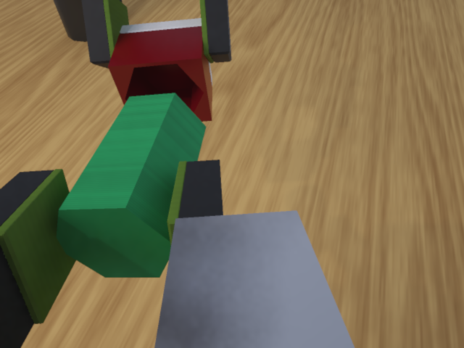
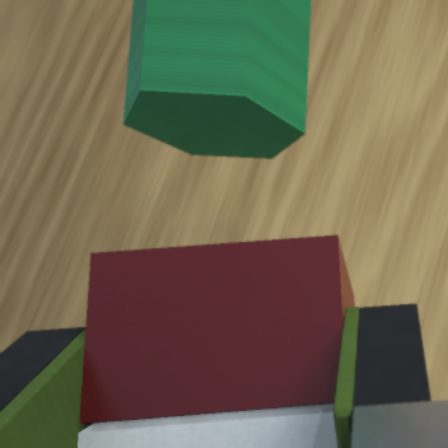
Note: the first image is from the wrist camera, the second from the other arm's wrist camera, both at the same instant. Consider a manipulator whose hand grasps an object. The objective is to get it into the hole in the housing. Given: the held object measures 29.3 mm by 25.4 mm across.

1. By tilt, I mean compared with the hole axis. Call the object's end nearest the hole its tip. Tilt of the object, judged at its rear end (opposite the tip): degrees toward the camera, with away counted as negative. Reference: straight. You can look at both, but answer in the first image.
7°
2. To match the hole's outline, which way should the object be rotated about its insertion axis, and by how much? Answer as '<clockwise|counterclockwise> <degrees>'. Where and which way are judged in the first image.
clockwise 3
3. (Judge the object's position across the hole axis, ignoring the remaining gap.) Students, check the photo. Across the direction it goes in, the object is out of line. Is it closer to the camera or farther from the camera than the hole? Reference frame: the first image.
Closer
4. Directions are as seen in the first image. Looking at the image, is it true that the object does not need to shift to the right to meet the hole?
Yes
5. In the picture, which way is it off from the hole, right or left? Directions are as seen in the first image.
right
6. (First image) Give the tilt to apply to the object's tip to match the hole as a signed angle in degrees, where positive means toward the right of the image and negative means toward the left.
-9°
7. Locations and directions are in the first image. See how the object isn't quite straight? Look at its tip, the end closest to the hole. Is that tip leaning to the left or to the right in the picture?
Right
